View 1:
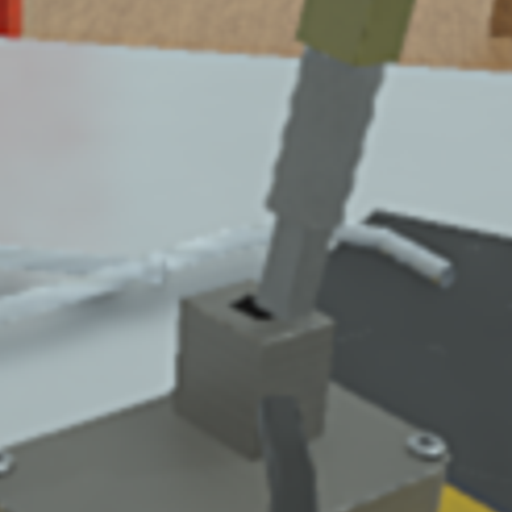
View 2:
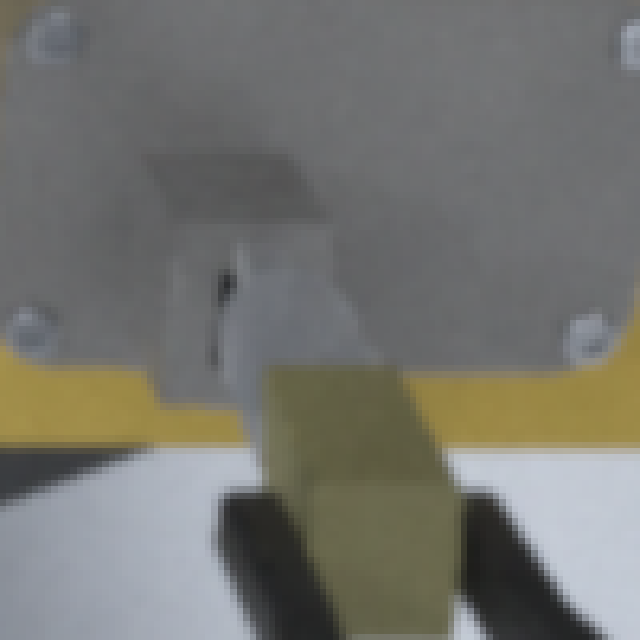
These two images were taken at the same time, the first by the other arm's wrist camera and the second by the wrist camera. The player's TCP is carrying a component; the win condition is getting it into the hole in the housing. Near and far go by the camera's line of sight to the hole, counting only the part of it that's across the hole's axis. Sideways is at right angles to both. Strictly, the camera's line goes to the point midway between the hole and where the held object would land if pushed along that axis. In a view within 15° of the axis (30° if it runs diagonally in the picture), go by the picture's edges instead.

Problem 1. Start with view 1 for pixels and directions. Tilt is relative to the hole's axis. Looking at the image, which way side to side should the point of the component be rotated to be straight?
Right

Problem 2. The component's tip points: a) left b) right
a

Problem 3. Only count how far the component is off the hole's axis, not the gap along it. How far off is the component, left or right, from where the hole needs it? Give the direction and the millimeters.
4 mm right

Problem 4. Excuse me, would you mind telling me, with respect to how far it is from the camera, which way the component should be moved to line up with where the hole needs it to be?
Farther from the camera
